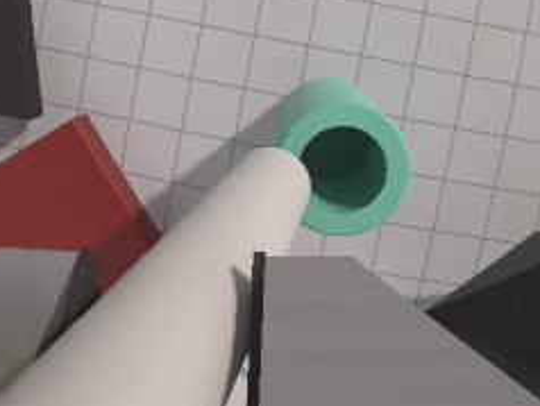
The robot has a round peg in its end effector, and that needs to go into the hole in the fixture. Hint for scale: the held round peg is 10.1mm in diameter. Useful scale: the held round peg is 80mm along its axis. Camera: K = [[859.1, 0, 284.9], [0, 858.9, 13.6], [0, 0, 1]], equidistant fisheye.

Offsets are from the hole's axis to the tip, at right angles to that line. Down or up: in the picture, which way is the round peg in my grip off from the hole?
down
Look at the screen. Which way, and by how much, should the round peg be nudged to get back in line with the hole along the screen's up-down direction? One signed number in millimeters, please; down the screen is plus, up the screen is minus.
-1.2 mm
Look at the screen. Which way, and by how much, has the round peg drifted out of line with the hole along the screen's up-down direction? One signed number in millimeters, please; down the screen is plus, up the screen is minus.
+1.2 mm
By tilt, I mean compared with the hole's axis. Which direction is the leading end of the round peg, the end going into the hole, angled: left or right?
right
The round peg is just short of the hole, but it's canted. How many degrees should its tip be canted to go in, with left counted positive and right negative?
+6°
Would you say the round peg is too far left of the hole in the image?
Yes
